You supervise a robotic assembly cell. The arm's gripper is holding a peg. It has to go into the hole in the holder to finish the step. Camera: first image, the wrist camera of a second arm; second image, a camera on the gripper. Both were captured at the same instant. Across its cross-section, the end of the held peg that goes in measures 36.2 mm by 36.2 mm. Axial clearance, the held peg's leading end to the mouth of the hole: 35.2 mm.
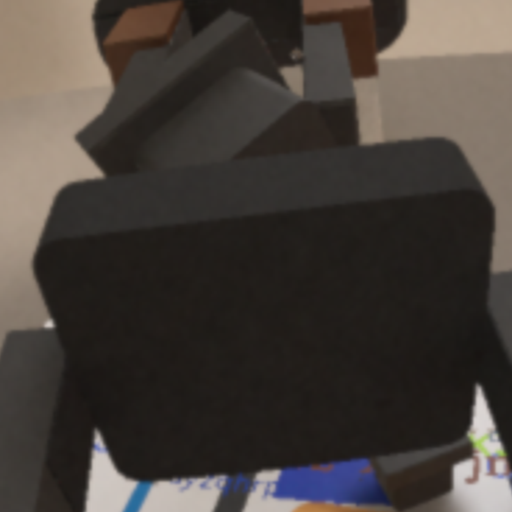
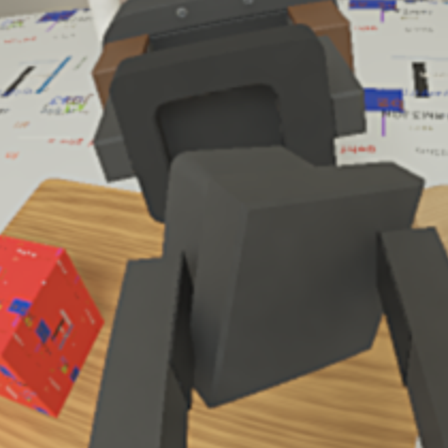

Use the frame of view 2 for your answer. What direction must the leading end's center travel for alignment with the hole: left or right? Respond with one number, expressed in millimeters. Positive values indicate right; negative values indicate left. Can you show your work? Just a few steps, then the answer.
Leading end at [225, 211], hole at [224, 148]
Gap along the axis ≈ 35.2 mm
Pushed straight in, it lands at [220, 147]
Its miss has a component of 4.0 px left
Scale that way ≈ 3.06 px/mm
Offset = 4.0 / 3.06 = 1.3 mm
Answer: +1.3
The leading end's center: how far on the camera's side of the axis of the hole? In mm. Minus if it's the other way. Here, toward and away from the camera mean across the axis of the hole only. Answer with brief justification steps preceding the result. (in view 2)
View 2: leading end at [225, 211], hole at [224, 148]
View 1: leading end at [281, 203], hole at [289, 311]
Let g be the gap along the axis, d the offset away from view 2's camera, and s the offset to the right in view 2
s ≈ -1.3 mm
In view 2 it looks 16.9 mm out along the axis: 0.49 g + 0.87 d + 0.01 s = 16.9
In view 1 it looks 23.7 mm out along the axis: 0.66 g - 0.74 d - 0.1 s = 23.7
Solving: g = 35.2 mm, d = -0.4 mm
Answer: +0.4
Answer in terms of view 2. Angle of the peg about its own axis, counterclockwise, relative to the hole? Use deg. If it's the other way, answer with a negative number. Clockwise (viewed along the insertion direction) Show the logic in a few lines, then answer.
Across its leading end, its midline runs from [216, 267] to [235, 148]
Matched to the hole, that would run from [237, 259] to [211, 155]
So it's rolled about 22° clockwise
Answer: -22
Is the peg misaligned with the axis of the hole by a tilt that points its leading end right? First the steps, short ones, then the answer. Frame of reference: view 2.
Leading end at [225, 211]
30 mm back along its center line: [290, 268]
If it were straight, that would be at [232, 288]
The difference has a component of 61.1 px right
At about 4.36 px/mm, that's 61.1 / 4.36 = 14.0 mm
Its rear end leans asin(14.0 / 30) = 28° that way, so its leading end points left
Answer: no
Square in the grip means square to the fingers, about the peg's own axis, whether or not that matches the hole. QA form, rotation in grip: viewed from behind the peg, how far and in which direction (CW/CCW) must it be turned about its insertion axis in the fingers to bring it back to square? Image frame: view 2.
20° CCW
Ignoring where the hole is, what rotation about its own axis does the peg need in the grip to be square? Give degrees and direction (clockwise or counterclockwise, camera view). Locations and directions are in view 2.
20° counterclockwise
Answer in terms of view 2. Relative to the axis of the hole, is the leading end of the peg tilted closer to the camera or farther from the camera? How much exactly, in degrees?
farther, 3°
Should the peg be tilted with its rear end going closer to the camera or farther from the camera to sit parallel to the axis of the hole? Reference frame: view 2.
farther
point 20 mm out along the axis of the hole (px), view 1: [281, 247]
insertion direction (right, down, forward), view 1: [0.09, 0.55, -0.83]
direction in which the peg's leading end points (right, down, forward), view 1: [0.54, 0.41, -0.73]
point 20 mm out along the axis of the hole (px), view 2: [227, 181]
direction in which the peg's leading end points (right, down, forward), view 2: [-0.60, -0.40, 0.70]
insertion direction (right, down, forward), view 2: [-0.15, -0.53, 0.83]
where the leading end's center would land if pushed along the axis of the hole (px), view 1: [295, 308]
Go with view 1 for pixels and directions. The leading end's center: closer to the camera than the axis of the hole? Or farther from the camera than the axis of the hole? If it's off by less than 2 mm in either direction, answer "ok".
ok
